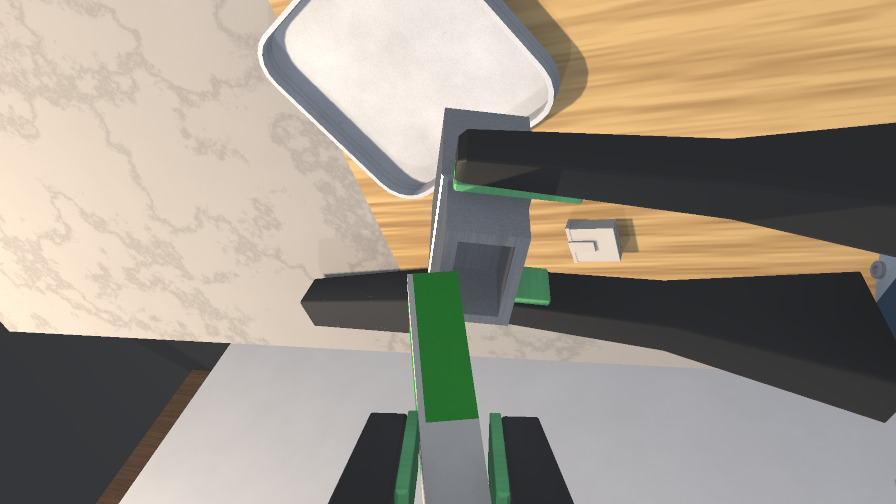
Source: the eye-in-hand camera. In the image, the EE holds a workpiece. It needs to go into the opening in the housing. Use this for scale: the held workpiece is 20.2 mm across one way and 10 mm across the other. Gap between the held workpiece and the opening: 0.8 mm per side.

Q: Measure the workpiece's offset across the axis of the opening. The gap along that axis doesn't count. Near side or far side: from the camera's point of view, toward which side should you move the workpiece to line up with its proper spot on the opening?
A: Near side
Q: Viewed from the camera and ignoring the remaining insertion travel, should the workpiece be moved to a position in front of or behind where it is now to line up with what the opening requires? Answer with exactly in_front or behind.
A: in_front
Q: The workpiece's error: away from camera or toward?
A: Away from the camera.
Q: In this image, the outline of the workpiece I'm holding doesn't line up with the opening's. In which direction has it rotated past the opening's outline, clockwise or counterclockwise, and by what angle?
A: Counterclockwise, 6°.
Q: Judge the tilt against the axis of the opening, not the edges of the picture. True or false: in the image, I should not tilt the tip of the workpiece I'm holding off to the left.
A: True
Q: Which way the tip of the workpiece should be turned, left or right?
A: It should be turned to the right.
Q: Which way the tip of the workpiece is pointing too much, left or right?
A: It points too much to the left.
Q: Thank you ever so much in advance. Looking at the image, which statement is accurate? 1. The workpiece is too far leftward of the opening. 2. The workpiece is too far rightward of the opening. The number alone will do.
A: 1
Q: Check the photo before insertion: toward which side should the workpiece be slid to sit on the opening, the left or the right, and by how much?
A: The right, 9.7 mm
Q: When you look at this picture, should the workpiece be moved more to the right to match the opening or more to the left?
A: right
